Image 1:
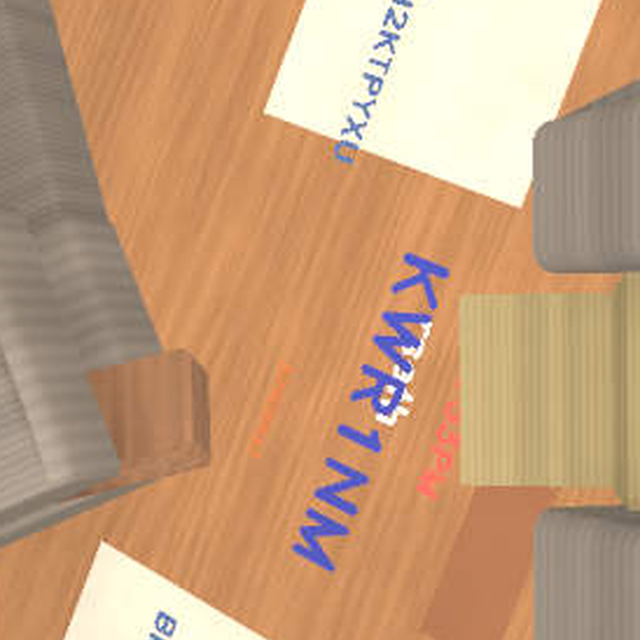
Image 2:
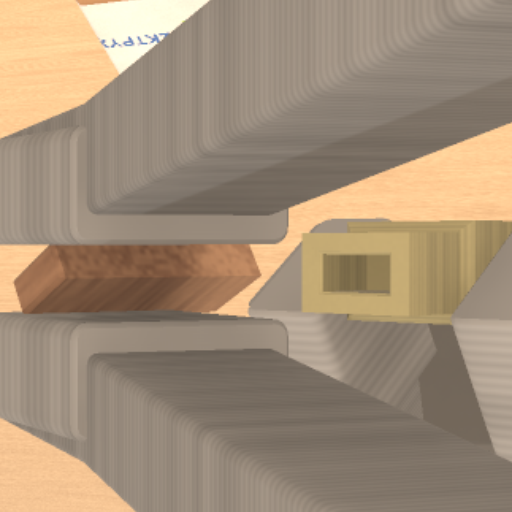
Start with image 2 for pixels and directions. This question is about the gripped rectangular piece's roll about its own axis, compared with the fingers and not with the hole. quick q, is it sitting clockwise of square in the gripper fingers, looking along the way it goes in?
no
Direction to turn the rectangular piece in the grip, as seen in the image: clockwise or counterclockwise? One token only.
clockwise
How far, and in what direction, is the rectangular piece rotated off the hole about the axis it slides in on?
29 degrees counterclockwise
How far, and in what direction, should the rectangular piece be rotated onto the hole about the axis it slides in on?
29 degrees clockwise
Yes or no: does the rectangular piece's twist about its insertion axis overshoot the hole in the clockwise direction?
No
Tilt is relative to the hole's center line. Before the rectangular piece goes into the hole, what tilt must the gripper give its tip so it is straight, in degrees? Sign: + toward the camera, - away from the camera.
-14°
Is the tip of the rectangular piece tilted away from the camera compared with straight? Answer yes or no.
no
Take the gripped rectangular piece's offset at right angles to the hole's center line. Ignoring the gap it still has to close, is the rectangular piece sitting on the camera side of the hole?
No
